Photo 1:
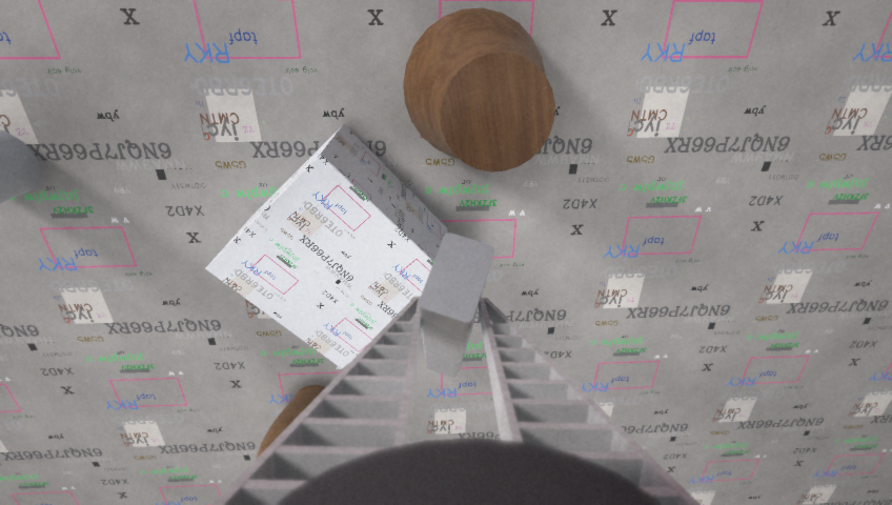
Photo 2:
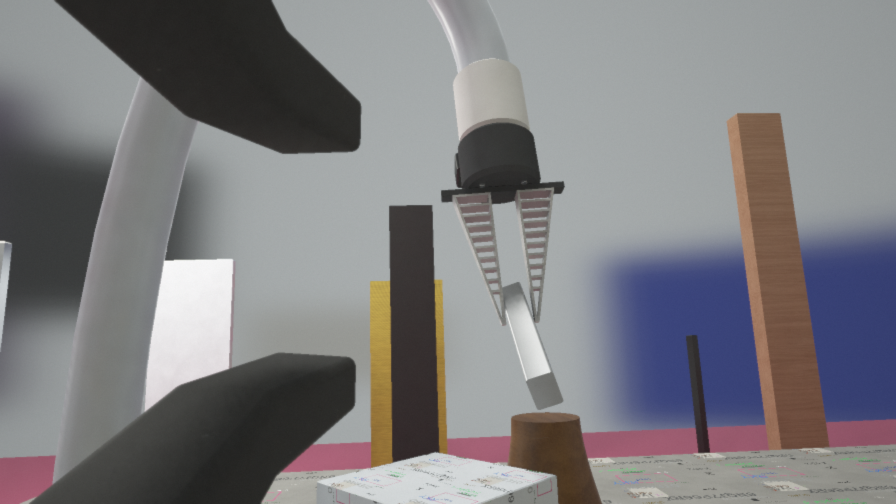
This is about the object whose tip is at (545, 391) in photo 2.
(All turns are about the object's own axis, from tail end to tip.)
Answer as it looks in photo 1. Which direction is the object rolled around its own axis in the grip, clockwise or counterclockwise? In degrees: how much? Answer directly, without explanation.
18 deg clockwise
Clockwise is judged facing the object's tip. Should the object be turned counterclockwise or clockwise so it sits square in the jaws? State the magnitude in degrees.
18 deg clockwise
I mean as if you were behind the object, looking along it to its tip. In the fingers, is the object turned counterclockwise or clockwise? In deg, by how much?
18 deg clockwise
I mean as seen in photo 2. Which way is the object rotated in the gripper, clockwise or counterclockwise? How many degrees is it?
18 deg counterclockwise
